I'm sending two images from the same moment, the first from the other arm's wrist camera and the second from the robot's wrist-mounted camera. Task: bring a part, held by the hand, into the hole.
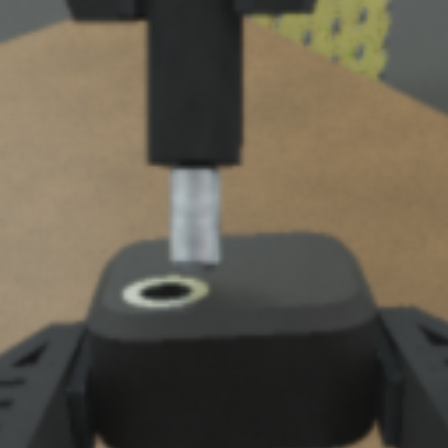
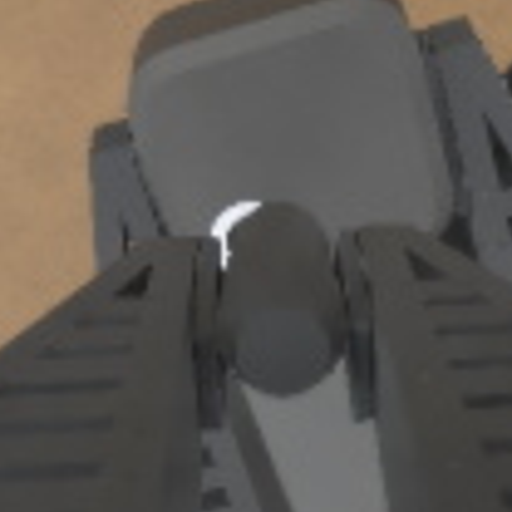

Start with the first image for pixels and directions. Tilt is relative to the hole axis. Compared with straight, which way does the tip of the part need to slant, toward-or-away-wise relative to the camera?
Away from the camera

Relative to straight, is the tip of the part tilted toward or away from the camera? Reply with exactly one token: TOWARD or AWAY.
TOWARD

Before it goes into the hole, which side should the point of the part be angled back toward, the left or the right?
It should be angled back toward the right.

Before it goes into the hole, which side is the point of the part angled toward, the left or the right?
It's angled toward the left.

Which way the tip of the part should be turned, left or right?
It should be turned to the right.

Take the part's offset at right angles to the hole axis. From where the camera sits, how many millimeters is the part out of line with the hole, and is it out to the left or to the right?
3.2 mm, to the right

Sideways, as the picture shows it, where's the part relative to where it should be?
Too far right
